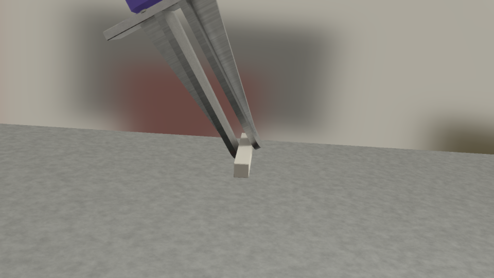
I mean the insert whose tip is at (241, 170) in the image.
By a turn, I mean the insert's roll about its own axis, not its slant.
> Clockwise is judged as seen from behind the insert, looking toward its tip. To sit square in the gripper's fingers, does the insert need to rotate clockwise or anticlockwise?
clockwise
